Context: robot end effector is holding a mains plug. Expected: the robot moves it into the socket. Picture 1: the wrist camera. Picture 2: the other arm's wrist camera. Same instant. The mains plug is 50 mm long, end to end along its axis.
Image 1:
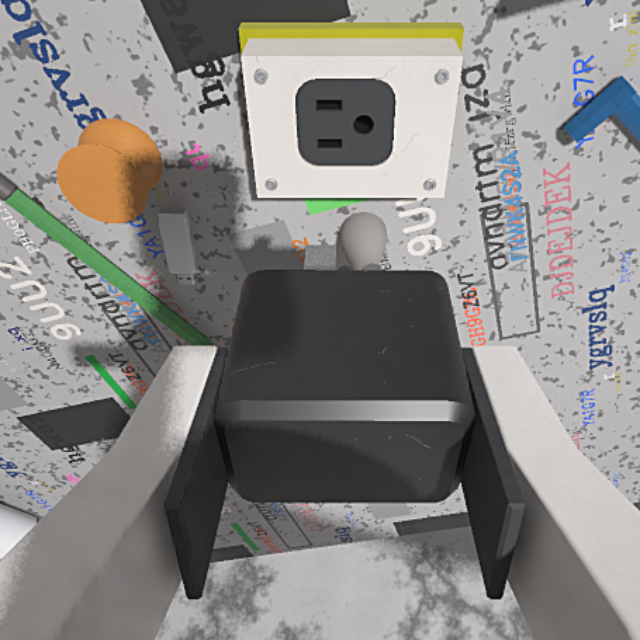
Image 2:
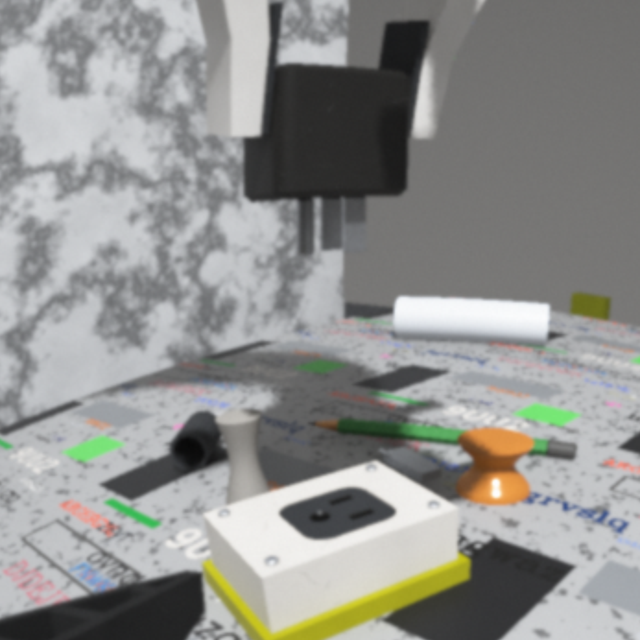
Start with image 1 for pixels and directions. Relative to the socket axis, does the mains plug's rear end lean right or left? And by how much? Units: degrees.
0 deg
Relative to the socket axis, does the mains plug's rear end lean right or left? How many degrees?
0 deg
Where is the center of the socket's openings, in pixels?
(345, 125)
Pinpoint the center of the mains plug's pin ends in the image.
(345, 270)
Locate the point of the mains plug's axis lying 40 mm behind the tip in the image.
(344, 415)
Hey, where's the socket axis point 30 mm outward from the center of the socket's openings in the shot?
(345, 168)
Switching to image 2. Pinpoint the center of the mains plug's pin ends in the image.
(325, 252)
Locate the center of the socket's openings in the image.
(336, 511)
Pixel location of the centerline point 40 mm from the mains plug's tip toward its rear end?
(326, 108)
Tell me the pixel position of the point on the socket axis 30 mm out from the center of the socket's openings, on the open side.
(330, 418)
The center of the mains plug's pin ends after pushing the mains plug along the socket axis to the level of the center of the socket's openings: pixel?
(337, 511)
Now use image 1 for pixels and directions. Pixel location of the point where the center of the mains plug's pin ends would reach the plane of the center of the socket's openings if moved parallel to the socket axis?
(345, 125)
